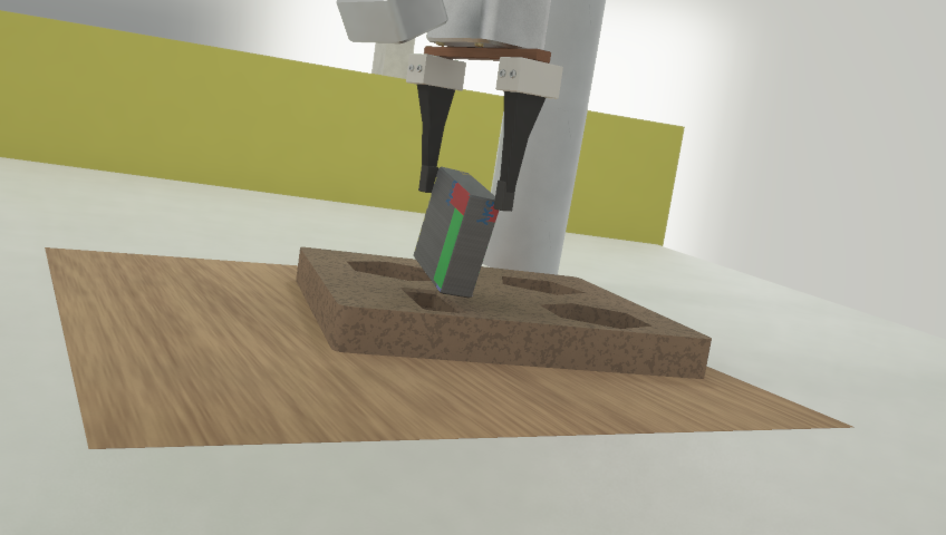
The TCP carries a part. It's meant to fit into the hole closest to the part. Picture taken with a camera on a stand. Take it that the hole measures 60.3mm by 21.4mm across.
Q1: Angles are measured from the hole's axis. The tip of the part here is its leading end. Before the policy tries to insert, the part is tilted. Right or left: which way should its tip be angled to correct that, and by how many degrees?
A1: Right, 8 degrees

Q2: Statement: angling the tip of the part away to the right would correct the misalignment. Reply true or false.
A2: true

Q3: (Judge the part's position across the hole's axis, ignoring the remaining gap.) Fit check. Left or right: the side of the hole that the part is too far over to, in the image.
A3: Right

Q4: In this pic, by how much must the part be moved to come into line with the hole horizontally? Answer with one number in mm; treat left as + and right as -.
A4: +3.2 mm

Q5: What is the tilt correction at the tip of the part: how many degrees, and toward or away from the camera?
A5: 9° toward the camera
